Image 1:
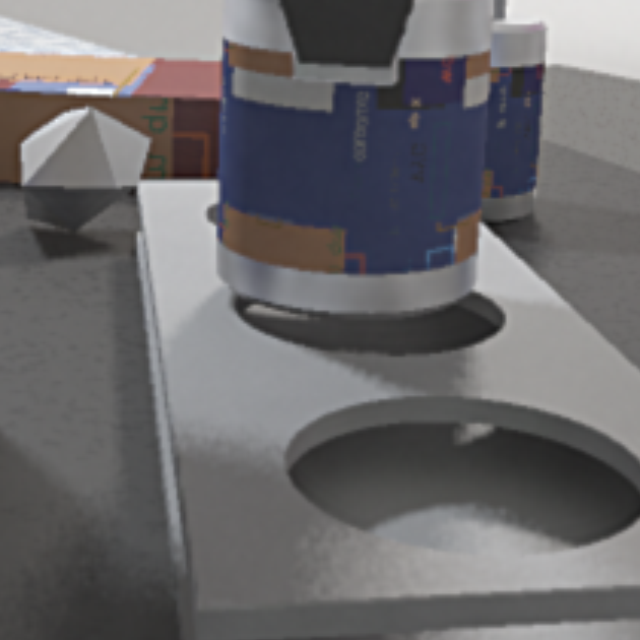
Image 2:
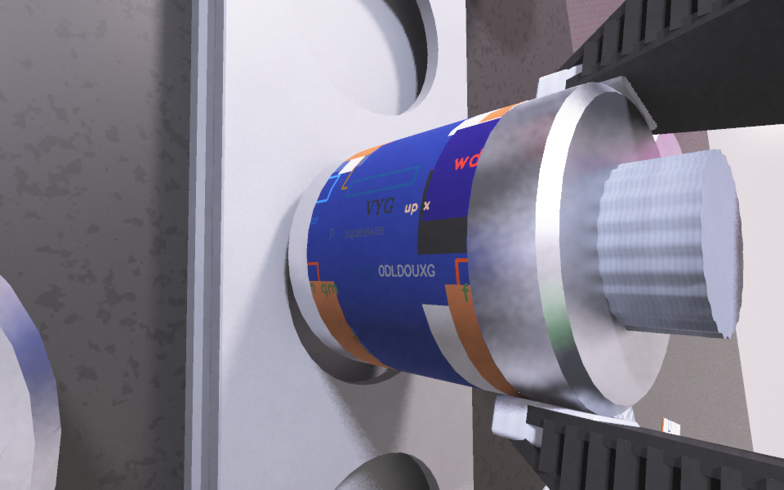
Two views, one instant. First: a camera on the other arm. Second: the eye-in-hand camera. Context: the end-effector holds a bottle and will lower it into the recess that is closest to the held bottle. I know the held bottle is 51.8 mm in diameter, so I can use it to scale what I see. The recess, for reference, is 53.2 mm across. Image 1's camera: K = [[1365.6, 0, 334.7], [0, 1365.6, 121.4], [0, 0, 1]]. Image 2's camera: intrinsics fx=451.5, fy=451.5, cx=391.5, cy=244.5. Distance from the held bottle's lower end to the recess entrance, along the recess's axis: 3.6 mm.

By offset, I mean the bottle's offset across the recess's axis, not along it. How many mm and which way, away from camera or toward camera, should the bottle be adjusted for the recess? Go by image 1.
6 mm toward the camera.
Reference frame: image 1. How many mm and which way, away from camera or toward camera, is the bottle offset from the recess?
6 mm away from the camera.
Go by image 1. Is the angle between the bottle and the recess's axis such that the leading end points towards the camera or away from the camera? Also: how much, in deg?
0°
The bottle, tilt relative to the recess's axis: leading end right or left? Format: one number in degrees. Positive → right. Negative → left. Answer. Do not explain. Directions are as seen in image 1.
0
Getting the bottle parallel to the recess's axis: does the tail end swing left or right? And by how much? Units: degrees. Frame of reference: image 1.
0°
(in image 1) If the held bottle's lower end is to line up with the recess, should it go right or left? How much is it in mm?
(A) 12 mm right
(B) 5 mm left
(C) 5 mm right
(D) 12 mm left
C
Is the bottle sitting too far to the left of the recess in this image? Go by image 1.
Yes
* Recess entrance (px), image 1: x=369, y=308
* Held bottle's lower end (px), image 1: x=345, y=281
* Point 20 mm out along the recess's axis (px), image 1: x=375, y=209
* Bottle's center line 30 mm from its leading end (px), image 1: x=352, y=133
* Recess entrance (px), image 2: x=376, y=281
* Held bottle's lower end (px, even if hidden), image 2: x=374, y=256
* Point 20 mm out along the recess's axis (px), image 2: x=433, y=282
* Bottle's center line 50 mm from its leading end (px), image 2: x=564, y=249
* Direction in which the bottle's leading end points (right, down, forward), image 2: [-0.69, 0.04, 0.72]
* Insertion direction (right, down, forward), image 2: [-0.69, 0.04, 0.72]
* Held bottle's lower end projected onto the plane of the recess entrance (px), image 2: x=365, y=256
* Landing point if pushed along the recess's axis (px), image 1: x=344, y=298
